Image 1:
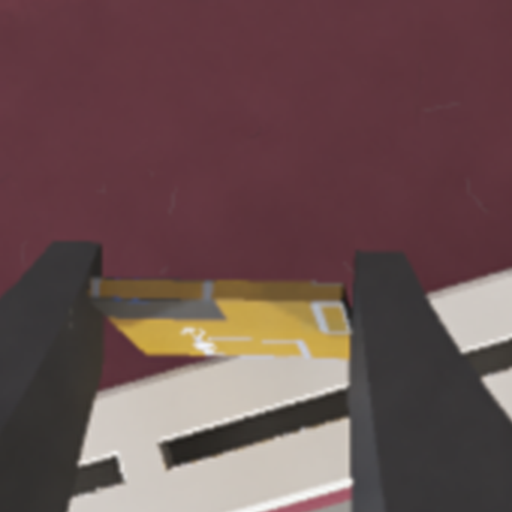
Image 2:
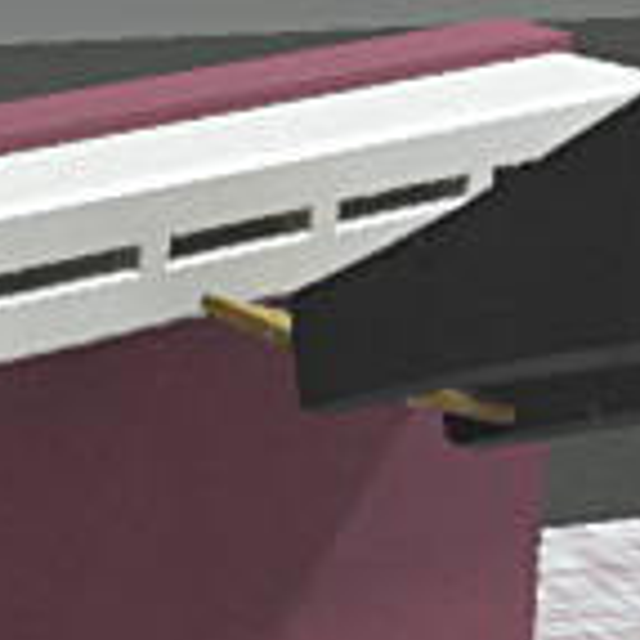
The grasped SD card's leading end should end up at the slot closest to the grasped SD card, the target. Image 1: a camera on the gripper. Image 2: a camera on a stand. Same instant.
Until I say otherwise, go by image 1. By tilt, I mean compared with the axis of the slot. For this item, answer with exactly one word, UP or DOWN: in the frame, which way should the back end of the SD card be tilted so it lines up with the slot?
DOWN

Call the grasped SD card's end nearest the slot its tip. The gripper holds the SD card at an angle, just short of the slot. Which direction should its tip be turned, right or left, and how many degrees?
Left, 5 degrees

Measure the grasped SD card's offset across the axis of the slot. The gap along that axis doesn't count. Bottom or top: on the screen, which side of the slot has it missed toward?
top

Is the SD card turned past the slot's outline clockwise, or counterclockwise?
clockwise

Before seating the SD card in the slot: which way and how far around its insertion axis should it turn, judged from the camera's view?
counterclockwise 19°

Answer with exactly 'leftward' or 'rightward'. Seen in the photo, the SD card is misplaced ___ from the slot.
leftward

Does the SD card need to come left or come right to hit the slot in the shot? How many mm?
Right, 1.8 mm

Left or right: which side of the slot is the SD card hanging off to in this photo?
left
